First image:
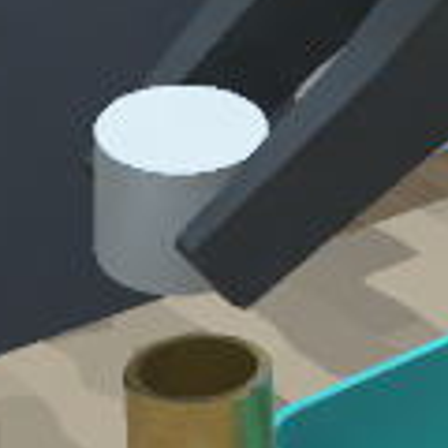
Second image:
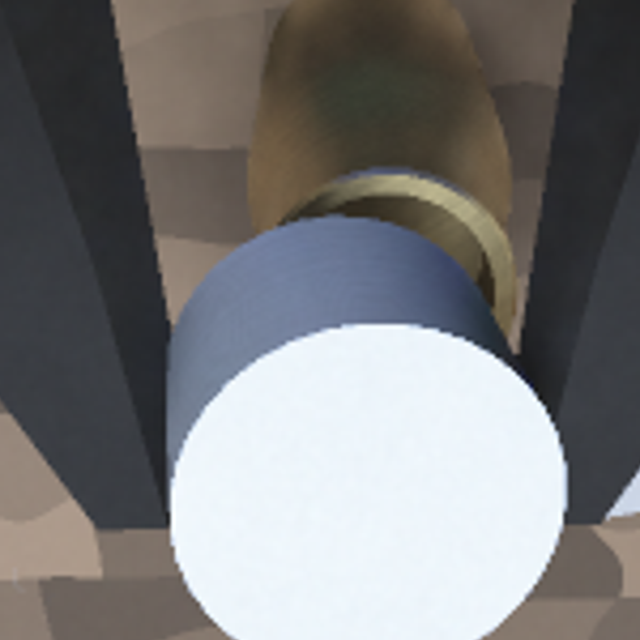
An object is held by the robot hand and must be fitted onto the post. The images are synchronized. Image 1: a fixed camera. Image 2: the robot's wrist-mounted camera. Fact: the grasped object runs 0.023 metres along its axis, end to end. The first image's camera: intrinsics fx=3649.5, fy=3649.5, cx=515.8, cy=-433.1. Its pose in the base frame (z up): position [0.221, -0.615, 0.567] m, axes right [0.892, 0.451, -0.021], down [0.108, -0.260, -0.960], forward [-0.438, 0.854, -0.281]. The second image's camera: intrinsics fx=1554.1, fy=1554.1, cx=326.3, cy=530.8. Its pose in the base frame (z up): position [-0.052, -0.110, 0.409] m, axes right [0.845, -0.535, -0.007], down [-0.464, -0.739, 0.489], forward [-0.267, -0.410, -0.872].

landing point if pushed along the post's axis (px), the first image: [186, 355]
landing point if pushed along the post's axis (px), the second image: [334, 295]
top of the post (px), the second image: [387, 298]
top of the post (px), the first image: [197, 367]
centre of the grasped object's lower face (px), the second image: [334, 378]
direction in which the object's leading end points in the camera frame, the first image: [-0.04, 0.93, 0.37]

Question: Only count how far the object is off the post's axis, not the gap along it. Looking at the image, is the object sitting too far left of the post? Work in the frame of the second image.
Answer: Yes

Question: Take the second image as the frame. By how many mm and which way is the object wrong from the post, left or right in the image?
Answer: 5 mm left

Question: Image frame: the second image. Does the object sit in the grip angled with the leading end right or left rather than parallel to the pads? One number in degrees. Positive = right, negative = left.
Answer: -6.4

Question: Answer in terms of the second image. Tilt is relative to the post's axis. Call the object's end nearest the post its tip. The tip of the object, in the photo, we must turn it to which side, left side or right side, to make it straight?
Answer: right

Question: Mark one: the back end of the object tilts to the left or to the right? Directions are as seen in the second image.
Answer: right
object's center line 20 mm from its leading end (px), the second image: [364, 489]
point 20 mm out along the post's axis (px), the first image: [192, 258]
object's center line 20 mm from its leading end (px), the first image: [181, 145]
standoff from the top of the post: 19 mm

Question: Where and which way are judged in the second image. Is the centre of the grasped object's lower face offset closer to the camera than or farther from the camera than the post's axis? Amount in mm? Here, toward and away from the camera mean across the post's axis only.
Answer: 0 mm
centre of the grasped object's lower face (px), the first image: [180, 250]

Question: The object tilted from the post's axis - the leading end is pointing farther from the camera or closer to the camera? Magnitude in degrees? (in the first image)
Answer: farther, 5.8°

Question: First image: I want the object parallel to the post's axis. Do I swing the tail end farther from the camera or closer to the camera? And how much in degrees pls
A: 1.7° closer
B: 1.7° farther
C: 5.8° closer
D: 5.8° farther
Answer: D
